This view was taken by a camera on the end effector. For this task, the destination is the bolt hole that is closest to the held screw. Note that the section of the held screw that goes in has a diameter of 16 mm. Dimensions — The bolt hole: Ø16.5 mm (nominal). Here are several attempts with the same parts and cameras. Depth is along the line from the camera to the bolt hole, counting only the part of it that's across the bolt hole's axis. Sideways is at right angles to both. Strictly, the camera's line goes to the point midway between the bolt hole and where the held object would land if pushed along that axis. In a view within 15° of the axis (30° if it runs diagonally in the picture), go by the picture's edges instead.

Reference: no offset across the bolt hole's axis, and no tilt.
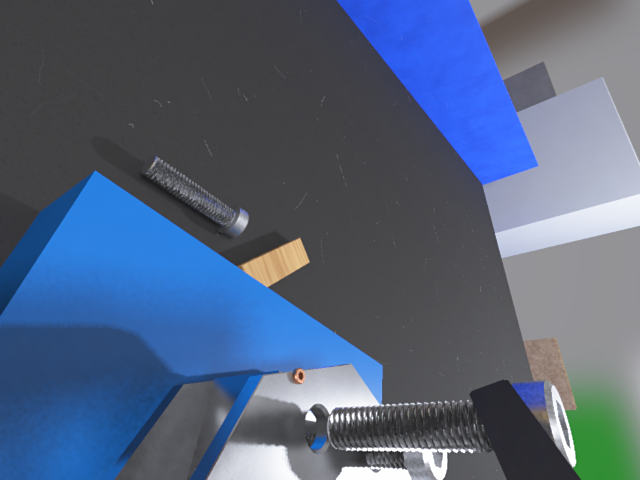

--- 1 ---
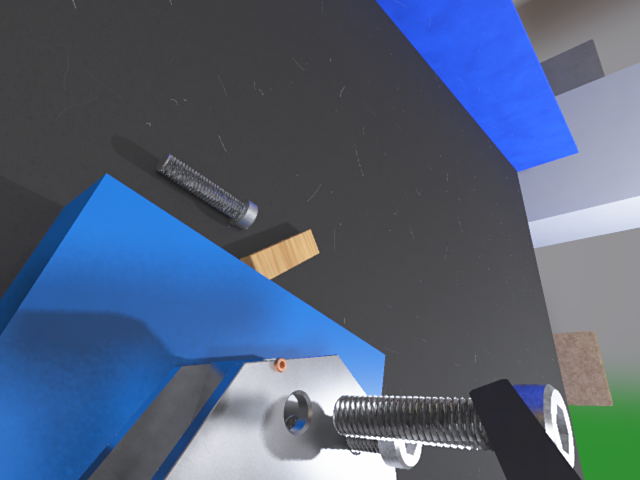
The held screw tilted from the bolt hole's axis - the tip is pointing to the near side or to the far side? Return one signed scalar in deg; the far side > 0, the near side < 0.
0
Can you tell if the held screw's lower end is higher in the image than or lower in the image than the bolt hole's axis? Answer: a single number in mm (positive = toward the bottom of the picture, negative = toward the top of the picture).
0.0
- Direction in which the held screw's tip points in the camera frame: [-0.75, 0.23, 0.62]

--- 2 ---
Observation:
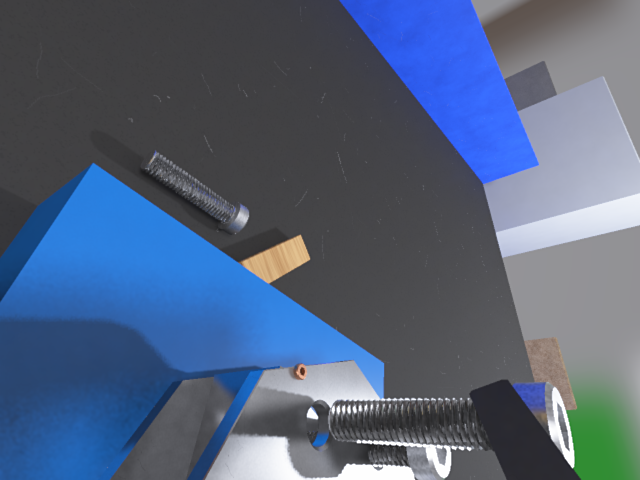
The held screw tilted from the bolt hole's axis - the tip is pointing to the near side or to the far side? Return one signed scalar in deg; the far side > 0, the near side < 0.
1
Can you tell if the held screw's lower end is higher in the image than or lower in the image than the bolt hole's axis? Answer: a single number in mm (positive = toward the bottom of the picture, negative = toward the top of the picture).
-1.8
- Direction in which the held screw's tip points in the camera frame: [-0.79, 0.24, 0.57]

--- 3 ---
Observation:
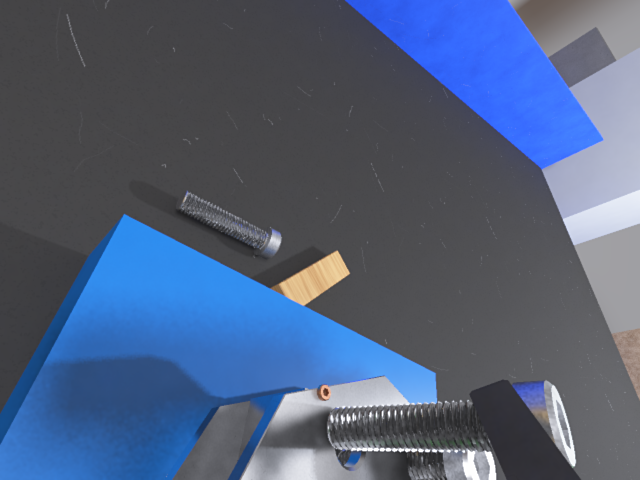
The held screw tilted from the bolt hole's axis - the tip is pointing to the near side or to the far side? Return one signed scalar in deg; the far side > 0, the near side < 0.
-11
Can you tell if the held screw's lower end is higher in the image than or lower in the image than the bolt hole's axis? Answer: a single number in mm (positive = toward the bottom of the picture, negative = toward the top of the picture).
-6.3
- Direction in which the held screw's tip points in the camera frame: [-0.80, 0.27, 0.53]

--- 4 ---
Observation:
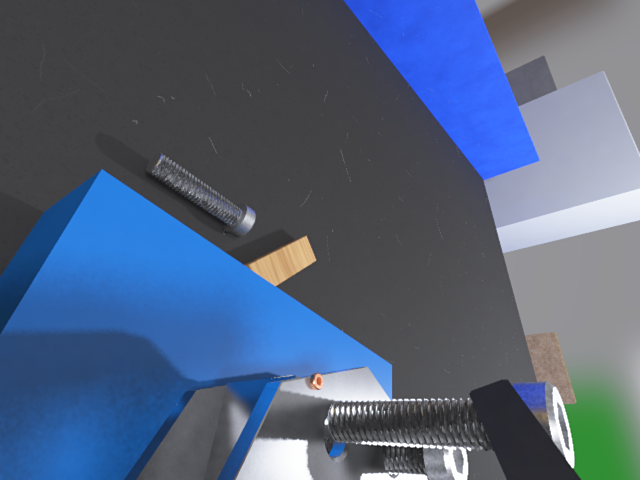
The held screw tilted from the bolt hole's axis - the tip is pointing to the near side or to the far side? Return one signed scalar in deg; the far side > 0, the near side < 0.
0
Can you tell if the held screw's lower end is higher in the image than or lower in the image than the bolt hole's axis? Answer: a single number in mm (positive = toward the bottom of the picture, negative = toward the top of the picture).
-5.2
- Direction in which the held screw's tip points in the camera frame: [-0.80, 0.24, 0.56]

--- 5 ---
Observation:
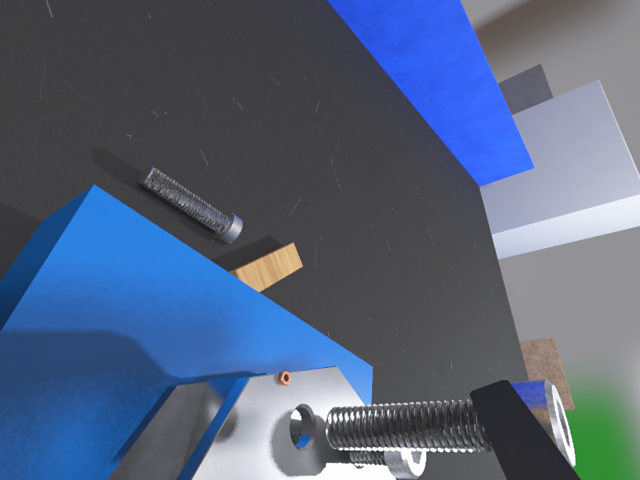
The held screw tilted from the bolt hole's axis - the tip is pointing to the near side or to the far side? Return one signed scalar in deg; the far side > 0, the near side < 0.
-1
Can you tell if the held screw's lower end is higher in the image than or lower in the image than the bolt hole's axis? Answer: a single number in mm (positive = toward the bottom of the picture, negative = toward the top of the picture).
0.5
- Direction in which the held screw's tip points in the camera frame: [-0.81, 0.27, 0.52]

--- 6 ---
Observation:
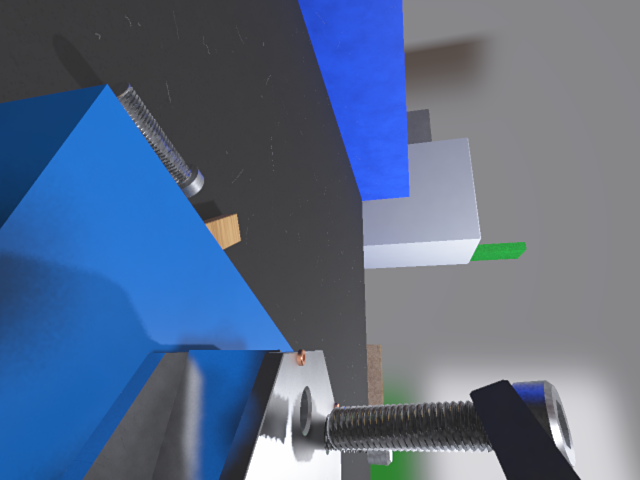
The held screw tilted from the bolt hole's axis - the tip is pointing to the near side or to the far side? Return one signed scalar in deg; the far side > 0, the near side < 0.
24
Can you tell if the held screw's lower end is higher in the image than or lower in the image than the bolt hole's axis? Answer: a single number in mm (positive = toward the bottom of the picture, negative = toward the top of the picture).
6.3
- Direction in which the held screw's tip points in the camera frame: [-0.80, 0.27, 0.53]

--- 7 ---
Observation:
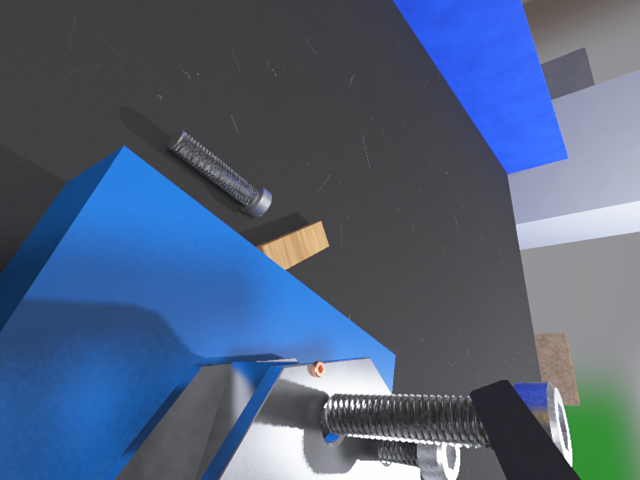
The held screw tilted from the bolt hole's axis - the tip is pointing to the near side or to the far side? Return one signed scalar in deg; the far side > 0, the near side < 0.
-1
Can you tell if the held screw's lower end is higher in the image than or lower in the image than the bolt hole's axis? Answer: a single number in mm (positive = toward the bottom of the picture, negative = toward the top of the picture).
-3.1
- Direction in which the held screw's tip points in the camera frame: [-0.80, 0.20, 0.56]
